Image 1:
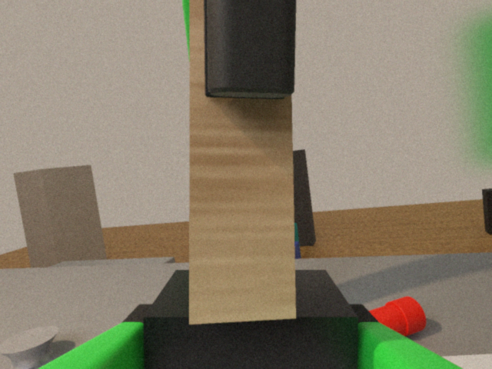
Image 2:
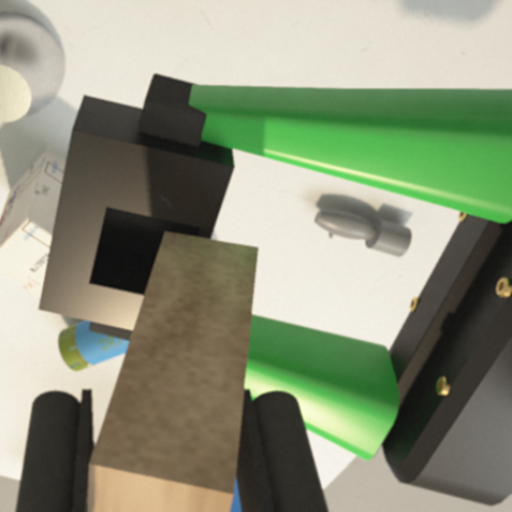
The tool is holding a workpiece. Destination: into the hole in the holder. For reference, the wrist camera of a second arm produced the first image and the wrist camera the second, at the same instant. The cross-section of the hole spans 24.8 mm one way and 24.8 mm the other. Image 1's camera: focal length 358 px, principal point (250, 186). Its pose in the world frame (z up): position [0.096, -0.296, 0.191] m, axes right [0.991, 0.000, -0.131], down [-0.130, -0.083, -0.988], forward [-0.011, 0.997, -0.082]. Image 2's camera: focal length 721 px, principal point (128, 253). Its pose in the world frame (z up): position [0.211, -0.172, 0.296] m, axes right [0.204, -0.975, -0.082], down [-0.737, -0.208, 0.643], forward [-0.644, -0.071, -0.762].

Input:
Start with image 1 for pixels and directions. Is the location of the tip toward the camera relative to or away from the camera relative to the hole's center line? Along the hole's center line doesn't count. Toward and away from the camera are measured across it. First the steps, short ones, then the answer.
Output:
Image 1: tip at (237, 307), hole at (240, 294)
Image 2: tip at (205, 278), hole at (142, 256)
Let g be the gap along the axis, d the offset away from image 1's camera, and s the offset to the right in image 1
s ≈ -0.9 mm
In image 1 it looks -3.2 mm out along the axis: 0.94 g + 0.35 d = -3.2
In image 2 it looks 17.1 mm across the axis (right is positive): -0.99 d + 0.11 s = 17.1
Solving: g = 3.1 mm, d = -17.4 mm
Answer: toward
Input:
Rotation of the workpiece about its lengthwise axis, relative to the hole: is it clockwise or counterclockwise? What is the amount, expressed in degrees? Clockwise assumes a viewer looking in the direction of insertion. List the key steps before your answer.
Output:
Across its tip, its midline runs from (190, 309) to (283, 304)
Matched to the hole, that would run from (190, 307) to (284, 306)
So it's rolled about 8° counterclockwise
Answer: counterclockwise, 8 degrees
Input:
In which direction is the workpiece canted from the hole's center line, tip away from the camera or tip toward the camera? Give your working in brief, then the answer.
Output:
Tip at (237, 307)
50 mm back along its center line: (236, 115)
If it were straight, that would be at (237, 110)
The difference has a component of 3.6 px away from the camera
At about 0.53 px/mm, that's 3.6 / 0.53 = 6.8 mm
Its back end leans asin(6.8 / 50) = 8° that way, so its tip points toward the camera
Answer: toward
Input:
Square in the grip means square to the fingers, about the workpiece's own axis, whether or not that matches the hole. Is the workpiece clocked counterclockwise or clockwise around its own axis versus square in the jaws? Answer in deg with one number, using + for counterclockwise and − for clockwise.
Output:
-4
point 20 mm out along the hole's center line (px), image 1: (240, 229)
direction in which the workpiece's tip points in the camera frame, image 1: [0.01, 1.00, -0.07]
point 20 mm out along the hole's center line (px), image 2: (138, 301)
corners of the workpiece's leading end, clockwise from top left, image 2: (165, 231), (258, 246), (244, 322), (156, 306)
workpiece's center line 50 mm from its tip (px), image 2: (178, 409)
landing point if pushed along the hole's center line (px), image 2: (205, 271)
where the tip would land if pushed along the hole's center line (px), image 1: (237, 319)
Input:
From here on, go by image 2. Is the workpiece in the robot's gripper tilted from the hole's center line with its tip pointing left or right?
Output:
right
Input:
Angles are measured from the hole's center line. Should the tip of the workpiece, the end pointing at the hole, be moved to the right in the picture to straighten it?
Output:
No
